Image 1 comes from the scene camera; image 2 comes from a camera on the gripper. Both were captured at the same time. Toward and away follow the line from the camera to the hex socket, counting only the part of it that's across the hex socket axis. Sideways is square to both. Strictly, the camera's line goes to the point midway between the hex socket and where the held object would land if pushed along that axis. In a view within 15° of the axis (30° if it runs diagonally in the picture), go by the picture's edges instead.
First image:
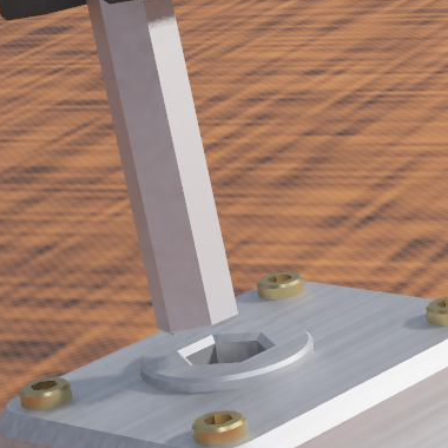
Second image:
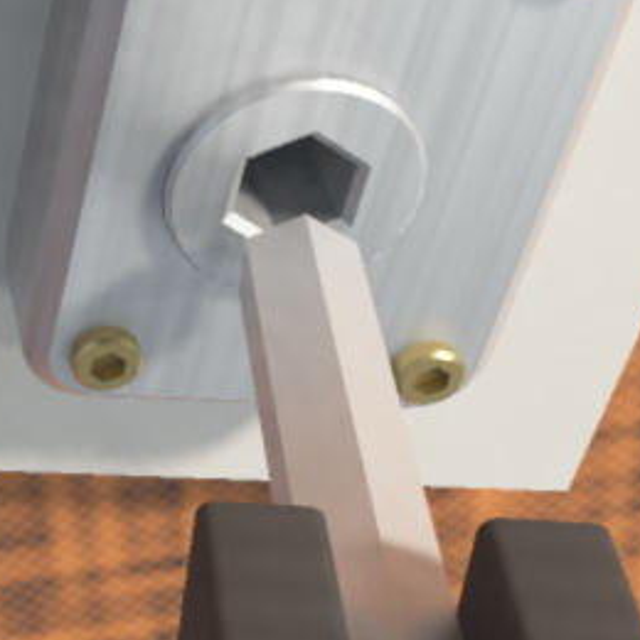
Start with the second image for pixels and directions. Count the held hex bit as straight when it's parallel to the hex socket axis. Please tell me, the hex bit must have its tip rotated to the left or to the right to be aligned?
To the left.

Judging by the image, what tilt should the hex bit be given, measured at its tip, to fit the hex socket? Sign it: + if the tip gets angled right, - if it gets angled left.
-6°

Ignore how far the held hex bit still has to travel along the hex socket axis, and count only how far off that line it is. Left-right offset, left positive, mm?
1.7 mm

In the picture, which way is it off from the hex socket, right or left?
left

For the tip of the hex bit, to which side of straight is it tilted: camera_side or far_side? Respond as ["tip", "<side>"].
["tip", "far_side"]

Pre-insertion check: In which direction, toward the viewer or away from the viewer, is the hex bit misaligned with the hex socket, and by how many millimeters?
Away from the viewer, 2.5 mm

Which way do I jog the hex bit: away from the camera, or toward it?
toward

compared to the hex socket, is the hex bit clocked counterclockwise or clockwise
counterclockwise

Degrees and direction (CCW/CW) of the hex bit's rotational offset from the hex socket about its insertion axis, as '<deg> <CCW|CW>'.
6 CCW
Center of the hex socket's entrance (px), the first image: (226, 348)
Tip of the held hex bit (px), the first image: (198, 326)
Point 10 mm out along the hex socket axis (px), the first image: (212, 251)
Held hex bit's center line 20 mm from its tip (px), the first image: (155, 123)
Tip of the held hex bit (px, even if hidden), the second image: (295, 262)
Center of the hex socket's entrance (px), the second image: (296, 194)
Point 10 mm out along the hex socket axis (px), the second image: (338, 291)
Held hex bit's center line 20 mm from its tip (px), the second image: (339, 466)
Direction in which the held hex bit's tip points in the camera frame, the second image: [0.08, -0.53, 0.84]
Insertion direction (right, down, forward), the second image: [-0.06, -0.59, 0.81]
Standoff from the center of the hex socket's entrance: 3.3 mm
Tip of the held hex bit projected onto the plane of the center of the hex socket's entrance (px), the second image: (283, 231)
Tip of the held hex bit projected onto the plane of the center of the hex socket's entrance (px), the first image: (203, 358)
